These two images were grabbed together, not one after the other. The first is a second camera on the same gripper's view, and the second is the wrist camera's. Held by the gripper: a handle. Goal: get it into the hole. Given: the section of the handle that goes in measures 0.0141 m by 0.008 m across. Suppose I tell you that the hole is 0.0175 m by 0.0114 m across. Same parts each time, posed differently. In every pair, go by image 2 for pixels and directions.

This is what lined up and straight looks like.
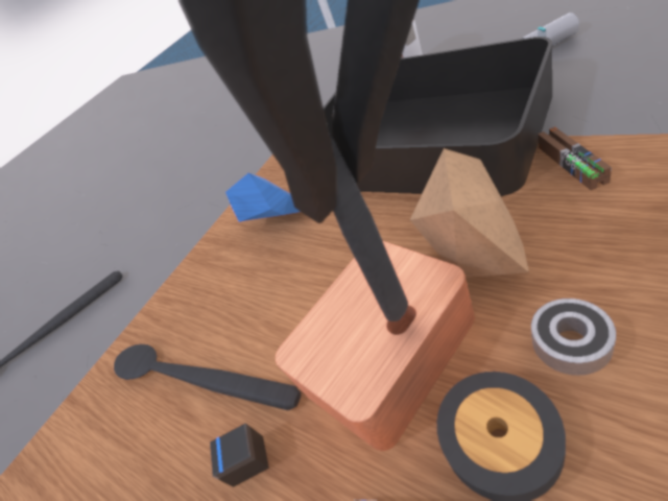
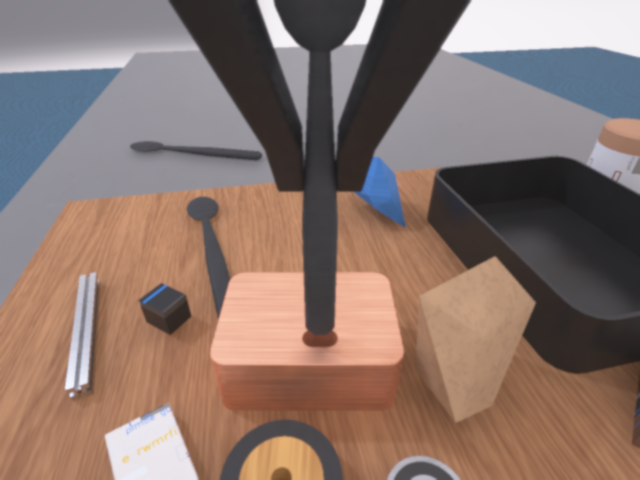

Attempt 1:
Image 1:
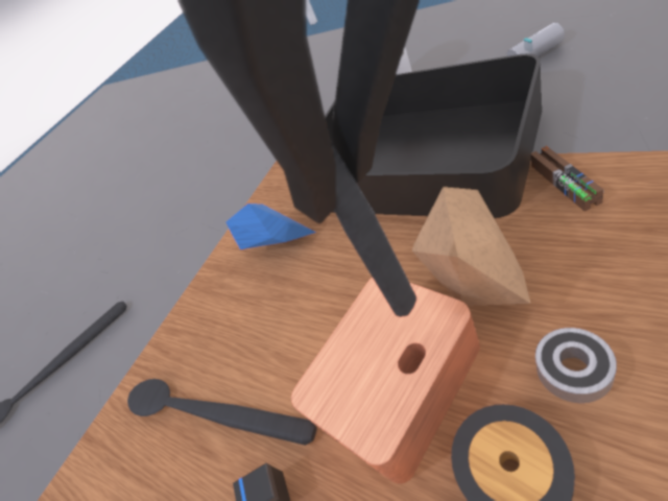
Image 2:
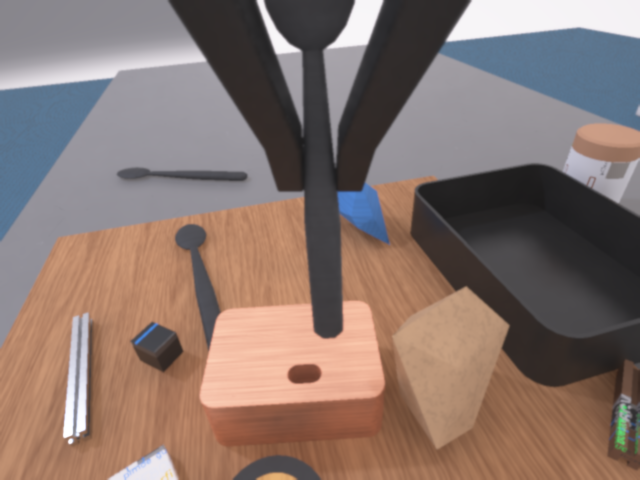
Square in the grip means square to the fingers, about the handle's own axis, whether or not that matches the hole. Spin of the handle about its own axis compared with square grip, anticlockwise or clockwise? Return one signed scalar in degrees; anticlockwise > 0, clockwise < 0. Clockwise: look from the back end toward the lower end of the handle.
-0.1
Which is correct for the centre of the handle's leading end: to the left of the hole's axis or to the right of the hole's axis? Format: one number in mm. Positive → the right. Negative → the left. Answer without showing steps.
+13.4
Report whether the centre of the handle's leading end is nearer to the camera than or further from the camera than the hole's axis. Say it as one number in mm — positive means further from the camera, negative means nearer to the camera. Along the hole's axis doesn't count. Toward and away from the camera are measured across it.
+2.0
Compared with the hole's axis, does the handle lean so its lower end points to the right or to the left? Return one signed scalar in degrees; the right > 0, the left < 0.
-0.1
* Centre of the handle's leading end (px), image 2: (328, 334)
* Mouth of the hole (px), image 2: (304, 373)
